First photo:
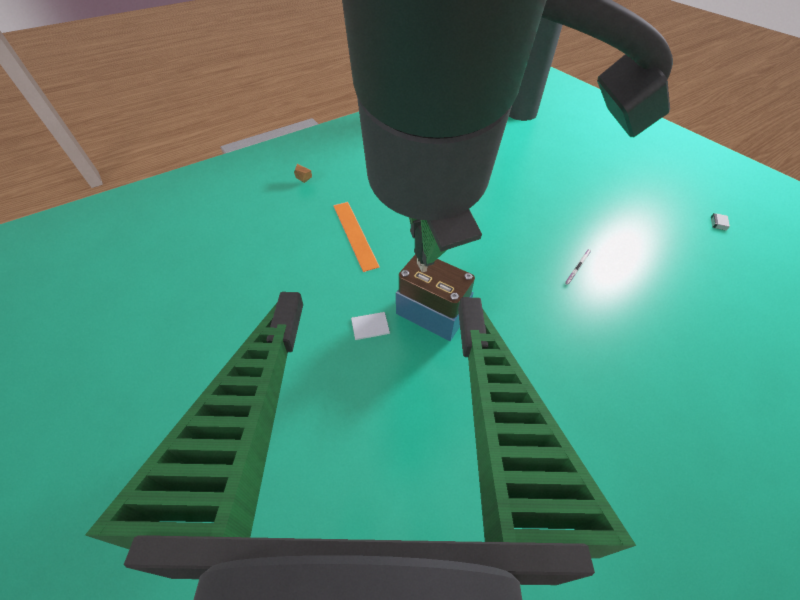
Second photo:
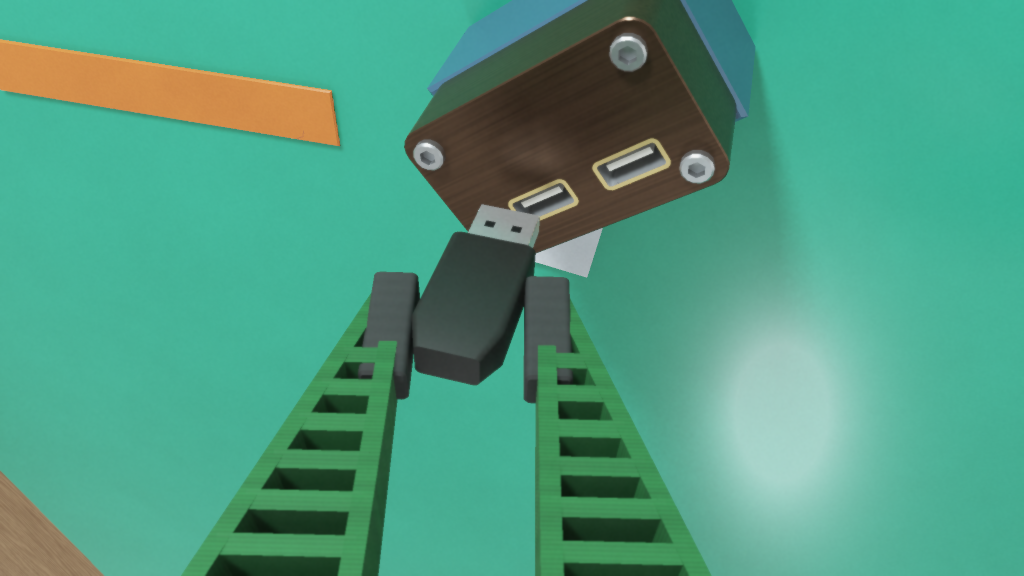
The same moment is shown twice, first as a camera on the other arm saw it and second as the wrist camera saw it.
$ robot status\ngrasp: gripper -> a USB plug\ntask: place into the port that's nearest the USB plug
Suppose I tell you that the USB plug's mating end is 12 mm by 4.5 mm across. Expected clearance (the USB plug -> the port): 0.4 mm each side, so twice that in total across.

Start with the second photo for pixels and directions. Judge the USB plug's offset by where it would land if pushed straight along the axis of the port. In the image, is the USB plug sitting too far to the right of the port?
No
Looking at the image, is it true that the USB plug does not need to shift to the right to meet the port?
No
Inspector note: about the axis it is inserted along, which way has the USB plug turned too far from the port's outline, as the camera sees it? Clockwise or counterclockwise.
clockwise
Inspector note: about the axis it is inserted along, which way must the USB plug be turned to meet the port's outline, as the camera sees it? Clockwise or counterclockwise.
counterclockwise
